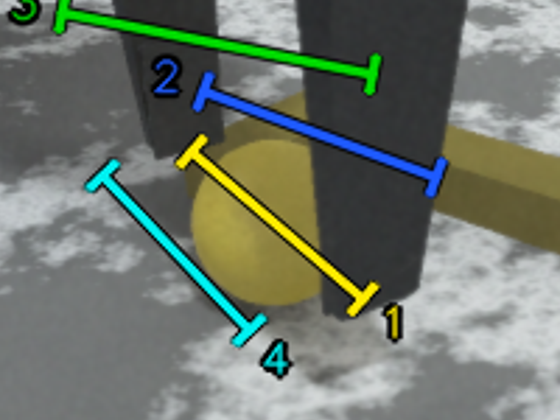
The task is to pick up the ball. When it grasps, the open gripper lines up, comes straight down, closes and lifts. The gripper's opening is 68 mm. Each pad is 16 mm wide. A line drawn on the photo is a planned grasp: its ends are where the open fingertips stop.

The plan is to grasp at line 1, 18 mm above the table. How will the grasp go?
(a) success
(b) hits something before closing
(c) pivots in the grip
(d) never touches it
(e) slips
a
